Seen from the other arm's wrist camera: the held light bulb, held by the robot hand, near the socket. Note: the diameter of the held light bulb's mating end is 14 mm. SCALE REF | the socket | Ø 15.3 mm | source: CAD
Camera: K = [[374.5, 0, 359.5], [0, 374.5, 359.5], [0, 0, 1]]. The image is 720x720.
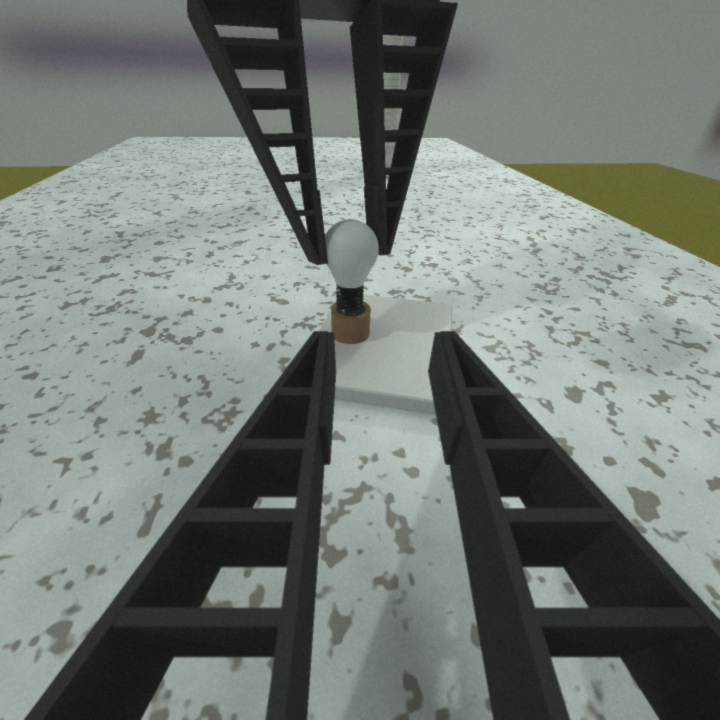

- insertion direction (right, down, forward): [-0.02, 0.79, 0.62]
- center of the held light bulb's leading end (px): (349, 306)
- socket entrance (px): (350, 308)
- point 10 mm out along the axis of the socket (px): (351, 291)
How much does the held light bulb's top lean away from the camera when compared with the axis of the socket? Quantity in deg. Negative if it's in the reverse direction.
0
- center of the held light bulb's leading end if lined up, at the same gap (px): (350, 306)
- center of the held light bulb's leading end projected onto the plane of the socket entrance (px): (349, 308)
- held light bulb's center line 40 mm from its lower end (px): (350, 227)
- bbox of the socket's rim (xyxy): [335, 301, 365, 316]
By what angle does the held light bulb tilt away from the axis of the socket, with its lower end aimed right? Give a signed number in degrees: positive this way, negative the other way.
0
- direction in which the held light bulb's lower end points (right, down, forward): [-0.02, 0.79, 0.62]
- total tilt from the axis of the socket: 0°
